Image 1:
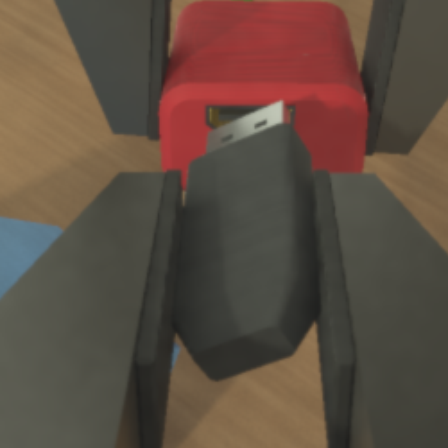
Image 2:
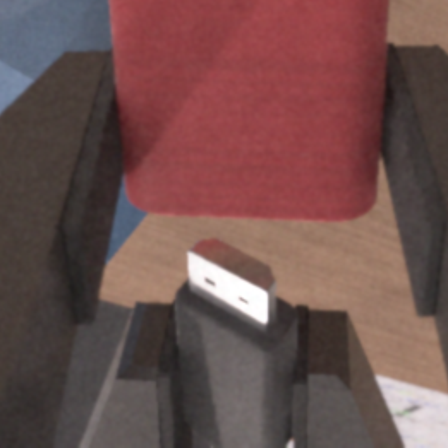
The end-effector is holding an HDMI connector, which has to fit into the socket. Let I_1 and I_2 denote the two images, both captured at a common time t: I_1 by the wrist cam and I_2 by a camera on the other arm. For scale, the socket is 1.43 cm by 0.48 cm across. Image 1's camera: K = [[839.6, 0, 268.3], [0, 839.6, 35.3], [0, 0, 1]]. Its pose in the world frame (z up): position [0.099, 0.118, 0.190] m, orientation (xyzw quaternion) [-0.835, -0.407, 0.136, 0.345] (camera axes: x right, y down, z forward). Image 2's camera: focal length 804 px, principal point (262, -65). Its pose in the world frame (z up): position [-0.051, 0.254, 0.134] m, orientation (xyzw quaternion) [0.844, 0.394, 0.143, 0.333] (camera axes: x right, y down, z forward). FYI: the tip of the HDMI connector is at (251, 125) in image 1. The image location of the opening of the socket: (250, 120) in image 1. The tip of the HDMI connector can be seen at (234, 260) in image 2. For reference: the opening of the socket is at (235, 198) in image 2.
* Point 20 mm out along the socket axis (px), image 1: (249, 188)
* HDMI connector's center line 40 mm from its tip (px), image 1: (244, 317)
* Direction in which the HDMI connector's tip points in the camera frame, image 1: [0.00, -0.51, 0.86]
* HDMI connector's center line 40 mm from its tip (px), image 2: (237, 424)
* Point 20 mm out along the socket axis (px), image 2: (237, 298)
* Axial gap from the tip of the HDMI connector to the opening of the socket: 8.1 mm
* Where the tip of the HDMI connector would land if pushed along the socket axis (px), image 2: (233, 217)
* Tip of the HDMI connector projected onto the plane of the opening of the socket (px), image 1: (251, 100)
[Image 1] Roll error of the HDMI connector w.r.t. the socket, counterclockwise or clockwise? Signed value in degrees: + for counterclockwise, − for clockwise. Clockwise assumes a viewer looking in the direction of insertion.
29
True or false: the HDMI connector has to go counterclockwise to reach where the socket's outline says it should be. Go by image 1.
False.
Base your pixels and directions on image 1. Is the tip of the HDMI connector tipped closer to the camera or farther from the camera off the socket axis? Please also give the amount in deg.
Closer, 5°
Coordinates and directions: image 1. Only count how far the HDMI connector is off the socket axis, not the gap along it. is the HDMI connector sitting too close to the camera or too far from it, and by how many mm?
too close to the camera, 4.2 mm
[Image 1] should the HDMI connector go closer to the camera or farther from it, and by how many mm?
farther from the camera, 4.2 mm
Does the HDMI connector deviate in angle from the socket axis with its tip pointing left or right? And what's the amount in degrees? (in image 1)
Right, 1°
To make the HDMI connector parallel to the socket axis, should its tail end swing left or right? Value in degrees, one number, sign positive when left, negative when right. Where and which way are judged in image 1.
-1
